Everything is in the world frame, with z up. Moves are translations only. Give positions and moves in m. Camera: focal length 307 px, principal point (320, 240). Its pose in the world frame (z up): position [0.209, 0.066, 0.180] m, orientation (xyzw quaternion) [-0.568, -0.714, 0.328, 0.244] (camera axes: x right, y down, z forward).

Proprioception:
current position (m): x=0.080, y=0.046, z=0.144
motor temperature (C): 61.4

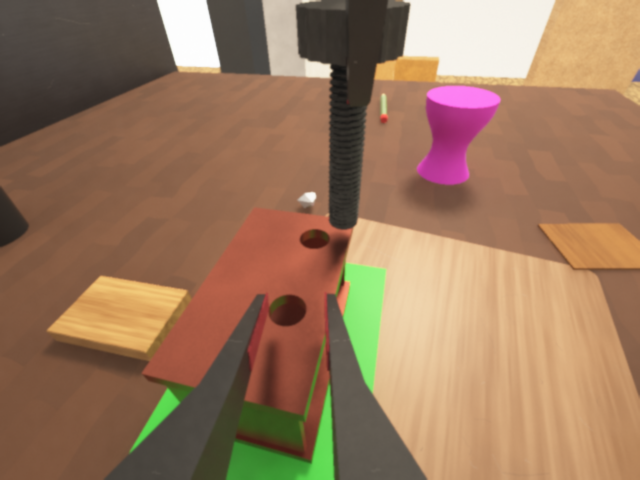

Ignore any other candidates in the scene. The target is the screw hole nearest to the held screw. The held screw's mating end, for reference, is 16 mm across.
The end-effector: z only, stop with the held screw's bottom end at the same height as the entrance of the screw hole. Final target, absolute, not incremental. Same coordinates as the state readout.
x=0.080, y=0.046, z=0.136

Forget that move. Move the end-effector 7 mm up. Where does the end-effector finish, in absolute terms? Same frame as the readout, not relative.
x=0.080, y=0.046, z=0.151
